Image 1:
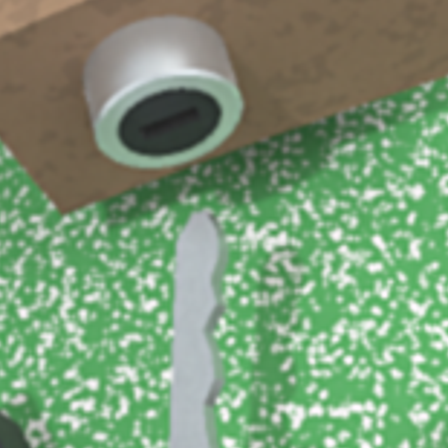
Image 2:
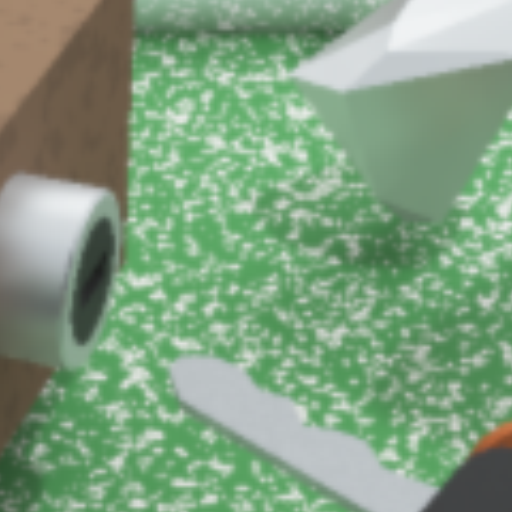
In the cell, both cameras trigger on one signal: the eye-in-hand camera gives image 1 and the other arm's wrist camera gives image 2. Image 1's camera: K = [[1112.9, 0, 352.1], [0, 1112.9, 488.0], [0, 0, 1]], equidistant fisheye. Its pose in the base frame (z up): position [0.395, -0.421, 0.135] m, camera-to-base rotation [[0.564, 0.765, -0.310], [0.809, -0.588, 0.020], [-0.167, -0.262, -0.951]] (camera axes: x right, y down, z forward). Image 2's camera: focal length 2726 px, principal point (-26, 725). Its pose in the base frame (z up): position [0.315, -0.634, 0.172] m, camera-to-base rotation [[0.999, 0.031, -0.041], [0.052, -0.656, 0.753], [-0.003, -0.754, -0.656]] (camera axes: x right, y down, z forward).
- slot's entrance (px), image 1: (169, 123)
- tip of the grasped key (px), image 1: (204, 214)
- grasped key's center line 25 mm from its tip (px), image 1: (197, 426)
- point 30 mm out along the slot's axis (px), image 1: (231, 348)
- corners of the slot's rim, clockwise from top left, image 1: (137, 128), (195, 105), (201, 118), (145, 140)
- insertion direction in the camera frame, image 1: [-0.28, -0.91, 0.30]
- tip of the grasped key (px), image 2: (175, 367)
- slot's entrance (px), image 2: (93, 281)
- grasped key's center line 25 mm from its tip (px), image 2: (391, 494)
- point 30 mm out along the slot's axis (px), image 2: (402, 343)
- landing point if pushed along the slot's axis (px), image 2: (90, 350)
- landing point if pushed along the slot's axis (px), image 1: (188, 158)
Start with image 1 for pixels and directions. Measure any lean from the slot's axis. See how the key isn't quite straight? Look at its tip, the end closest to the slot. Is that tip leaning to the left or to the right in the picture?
Right
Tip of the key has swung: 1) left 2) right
2
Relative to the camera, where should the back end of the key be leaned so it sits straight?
Toward the camera
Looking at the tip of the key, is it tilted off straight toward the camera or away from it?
Toward
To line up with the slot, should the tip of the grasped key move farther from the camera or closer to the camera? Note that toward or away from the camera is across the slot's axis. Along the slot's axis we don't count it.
closer
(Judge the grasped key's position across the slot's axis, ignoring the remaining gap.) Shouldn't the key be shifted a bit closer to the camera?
Yes
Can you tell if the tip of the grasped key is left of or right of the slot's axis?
right
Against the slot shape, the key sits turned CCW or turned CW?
CCW
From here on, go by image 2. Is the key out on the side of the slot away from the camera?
Yes
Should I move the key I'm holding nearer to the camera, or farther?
I should move it nearer.
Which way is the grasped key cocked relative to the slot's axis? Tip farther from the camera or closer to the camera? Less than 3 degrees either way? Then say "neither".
farther
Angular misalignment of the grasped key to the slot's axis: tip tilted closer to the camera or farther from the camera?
farther
